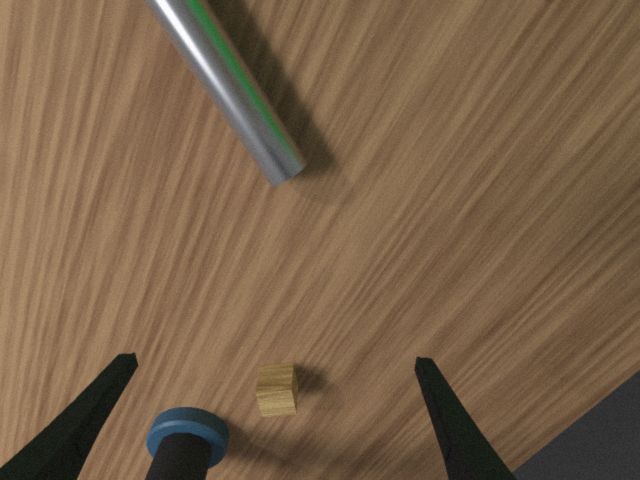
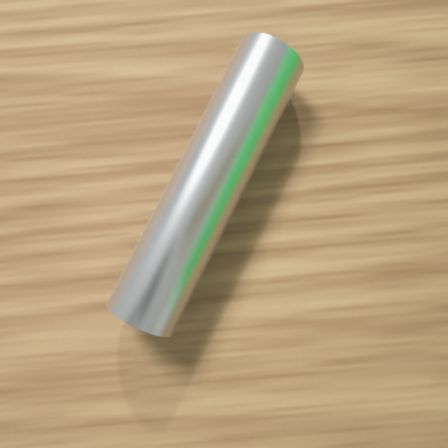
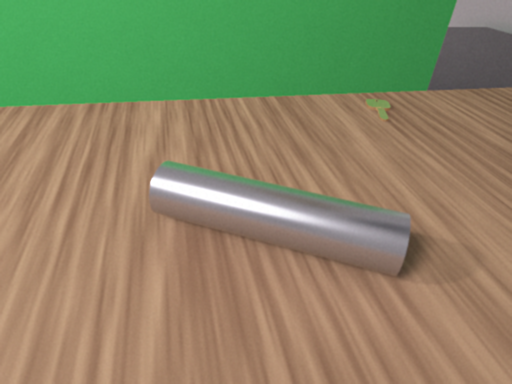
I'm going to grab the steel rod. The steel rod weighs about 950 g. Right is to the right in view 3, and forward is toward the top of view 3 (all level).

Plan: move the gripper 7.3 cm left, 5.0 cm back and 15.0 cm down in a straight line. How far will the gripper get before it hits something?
All the way
